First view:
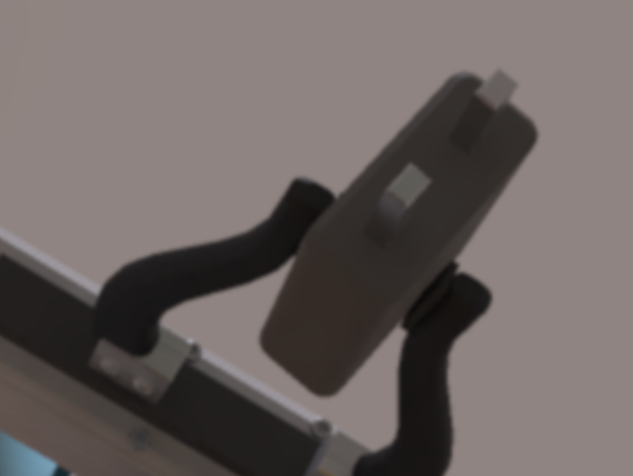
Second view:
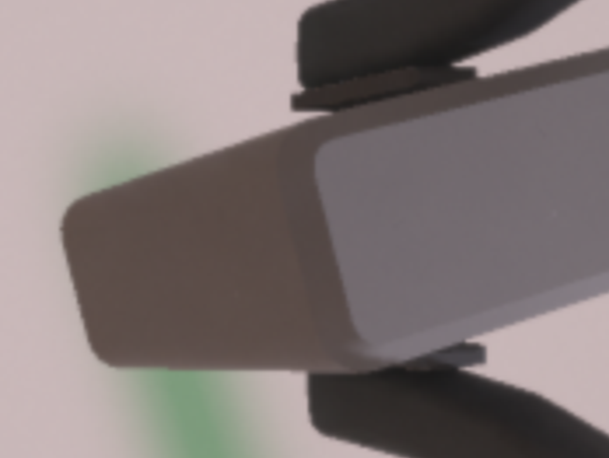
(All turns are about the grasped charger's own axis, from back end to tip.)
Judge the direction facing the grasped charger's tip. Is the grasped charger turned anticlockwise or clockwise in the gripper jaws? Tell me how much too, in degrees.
clockwise, 12°
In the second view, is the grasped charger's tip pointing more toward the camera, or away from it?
away
